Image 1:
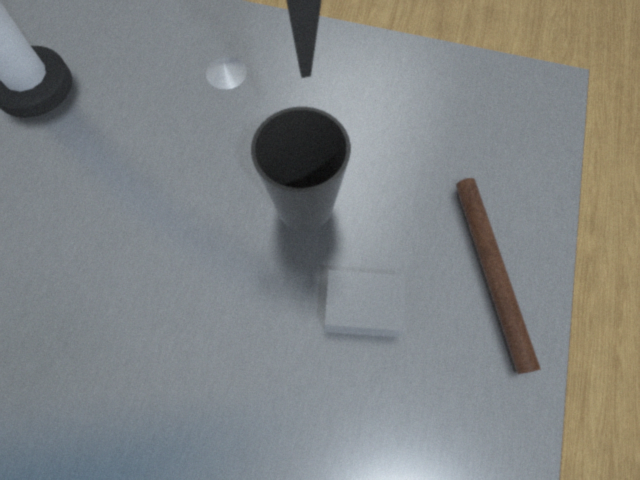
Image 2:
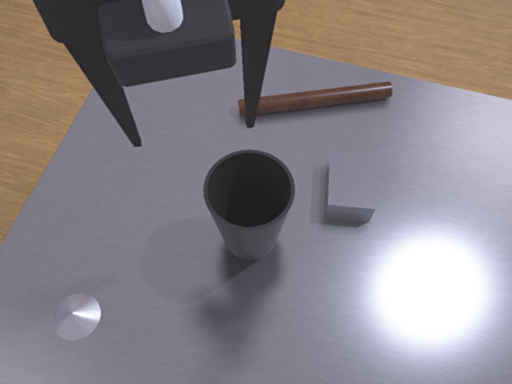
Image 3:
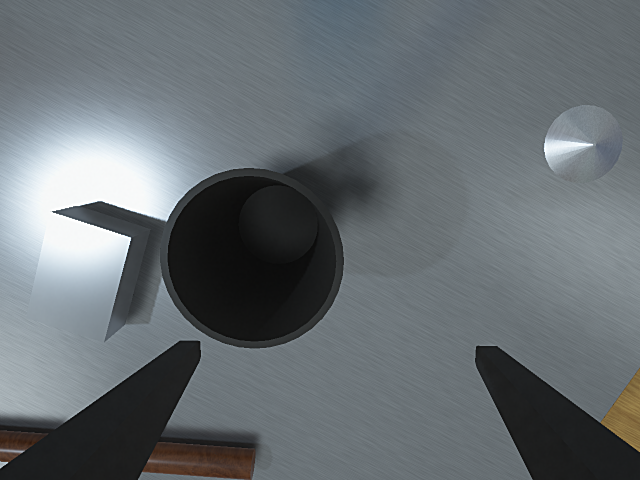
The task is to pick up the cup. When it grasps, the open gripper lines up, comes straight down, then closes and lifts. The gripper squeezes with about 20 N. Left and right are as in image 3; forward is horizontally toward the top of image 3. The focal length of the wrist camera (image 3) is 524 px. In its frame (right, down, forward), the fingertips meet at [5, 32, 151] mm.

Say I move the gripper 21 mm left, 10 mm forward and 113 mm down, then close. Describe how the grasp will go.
It's held firmly, and lifts cleanly.
